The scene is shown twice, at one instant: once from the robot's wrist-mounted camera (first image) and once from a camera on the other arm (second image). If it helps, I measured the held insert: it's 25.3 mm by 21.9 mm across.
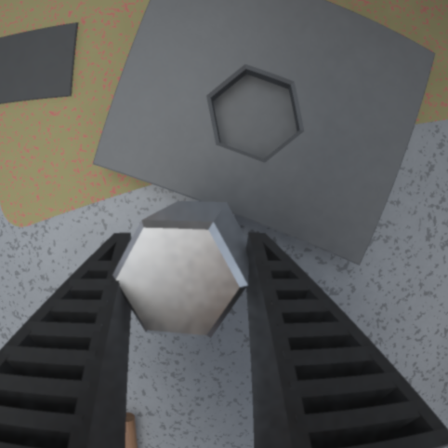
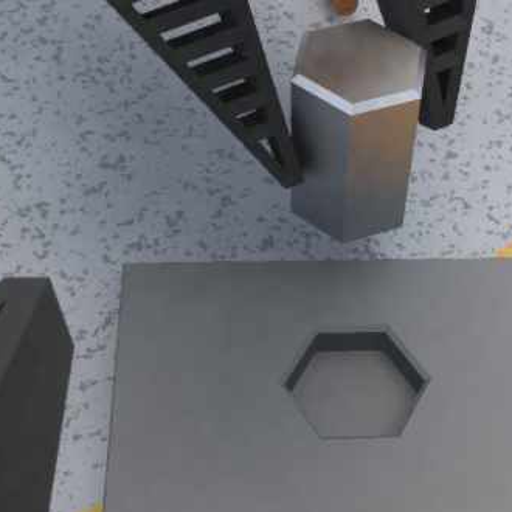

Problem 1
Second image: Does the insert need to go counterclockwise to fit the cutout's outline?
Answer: No
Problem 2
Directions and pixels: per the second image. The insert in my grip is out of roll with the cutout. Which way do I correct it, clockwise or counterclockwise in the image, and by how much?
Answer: Clockwise, by 18.9°.
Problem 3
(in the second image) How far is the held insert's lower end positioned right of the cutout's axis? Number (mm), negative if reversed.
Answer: -4.0
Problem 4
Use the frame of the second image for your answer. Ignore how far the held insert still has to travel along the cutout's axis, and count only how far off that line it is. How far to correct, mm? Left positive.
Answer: -4.0 mm
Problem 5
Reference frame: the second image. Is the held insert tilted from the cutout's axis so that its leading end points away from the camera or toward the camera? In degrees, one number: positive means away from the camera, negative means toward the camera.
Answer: -0.7
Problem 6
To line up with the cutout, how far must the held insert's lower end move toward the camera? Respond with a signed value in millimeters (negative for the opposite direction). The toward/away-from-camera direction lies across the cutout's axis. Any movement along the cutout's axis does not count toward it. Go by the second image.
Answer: 37.5
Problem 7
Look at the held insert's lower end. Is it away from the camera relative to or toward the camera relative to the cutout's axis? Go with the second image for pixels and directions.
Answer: away
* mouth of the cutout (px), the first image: (255, 112)
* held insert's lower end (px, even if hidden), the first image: (202, 242)
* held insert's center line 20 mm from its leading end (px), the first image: (189, 262)
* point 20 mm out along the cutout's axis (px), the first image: (256, 98)
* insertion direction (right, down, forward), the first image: [0.17, -0.28, 0.95]
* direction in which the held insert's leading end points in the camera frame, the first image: [0.17, -0.29, 0.94]
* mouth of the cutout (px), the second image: (355, 379)
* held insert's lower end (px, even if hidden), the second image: (350, 200)
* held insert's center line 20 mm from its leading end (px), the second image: (356, 123)
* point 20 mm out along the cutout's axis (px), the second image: (362, 315)
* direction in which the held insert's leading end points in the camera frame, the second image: [-0.06, 0.55, 0.84]
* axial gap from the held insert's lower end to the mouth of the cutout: 7.1 mm
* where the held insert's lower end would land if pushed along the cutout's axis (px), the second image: (348, 224)
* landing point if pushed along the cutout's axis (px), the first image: (205, 237)
